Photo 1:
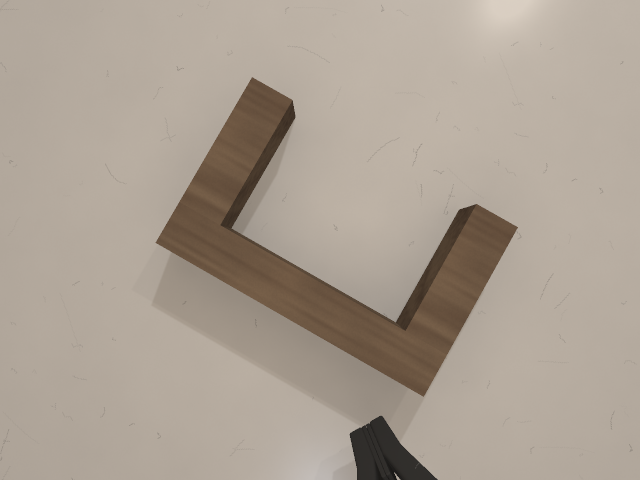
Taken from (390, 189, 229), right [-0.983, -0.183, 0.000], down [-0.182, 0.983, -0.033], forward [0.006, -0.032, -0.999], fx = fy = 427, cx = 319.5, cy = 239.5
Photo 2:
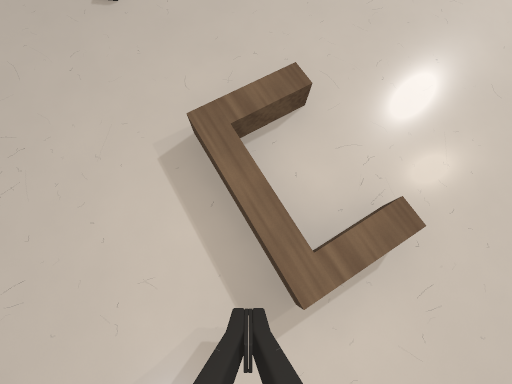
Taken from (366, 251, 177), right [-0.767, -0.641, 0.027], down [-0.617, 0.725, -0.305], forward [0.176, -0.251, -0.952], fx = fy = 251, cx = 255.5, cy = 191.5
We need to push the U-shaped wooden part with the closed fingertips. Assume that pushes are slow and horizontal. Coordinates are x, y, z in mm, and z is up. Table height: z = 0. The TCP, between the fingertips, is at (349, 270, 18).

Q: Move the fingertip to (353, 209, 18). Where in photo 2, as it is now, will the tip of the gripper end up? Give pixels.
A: (307, 233)

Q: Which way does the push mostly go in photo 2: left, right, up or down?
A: up

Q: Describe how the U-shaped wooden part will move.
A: It slides, and turns counterclockwise by about 20° (seen from above).

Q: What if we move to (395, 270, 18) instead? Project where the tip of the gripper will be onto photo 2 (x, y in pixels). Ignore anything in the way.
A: (190, 266)
